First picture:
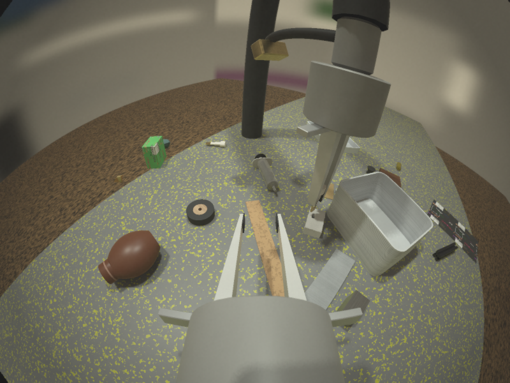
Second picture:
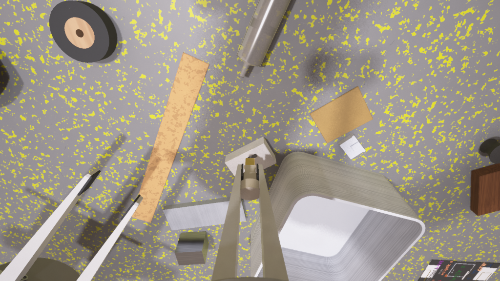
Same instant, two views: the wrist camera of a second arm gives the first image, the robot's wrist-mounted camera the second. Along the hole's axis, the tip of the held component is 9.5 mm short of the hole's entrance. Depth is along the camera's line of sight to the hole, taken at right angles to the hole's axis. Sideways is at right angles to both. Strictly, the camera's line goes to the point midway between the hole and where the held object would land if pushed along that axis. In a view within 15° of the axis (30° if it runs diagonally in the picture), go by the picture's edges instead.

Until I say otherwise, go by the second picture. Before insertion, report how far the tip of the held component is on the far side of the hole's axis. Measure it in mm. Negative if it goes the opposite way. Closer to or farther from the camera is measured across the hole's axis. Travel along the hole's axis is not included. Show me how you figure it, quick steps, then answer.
The second picture: tip at (250, 159), hole at (252, 157)
The first picture: tip at (312, 210), hole at (313, 215)
Let g be the gap along the axis, d the offset away from the second picture's camera, and s the offset to the right in the second picture
s ≈ -2.3 mm
In the second picture it looks 1.8 mm out along the axis: 0.52 g + 0.85 d + 0.01 s = 1.8
In the first picture it looks 6.3 mm out along the axis: 0.71 g - 0.29 d + 0.64 s = 6.3
Solving: g = 9.5 mm, d = -3.6 mm
=> -3.6
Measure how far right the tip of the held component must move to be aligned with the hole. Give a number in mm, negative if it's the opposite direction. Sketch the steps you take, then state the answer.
Tip at (250, 159), hole at (252, 157)
Gap along the axis ≈ 9.5 mm
Pushed straight in, it lands at (250, 153)
Its miss has a component of 2.5 px left
Scale that way ≈ 1.07 px/mm
Offset = 2.5 / 1.07 = 2.3 mm
=> 2.3
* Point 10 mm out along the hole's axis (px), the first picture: (315, 211)
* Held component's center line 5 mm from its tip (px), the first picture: (313, 208)
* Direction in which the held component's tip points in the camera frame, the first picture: [-0.08, 0.73, 0.68]
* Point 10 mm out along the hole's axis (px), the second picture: (252, 163)
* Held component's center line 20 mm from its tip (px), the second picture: (250, 172)
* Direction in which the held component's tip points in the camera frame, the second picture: [0.00, -0.47, 0.88]
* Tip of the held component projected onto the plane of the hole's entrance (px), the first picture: (310, 214)
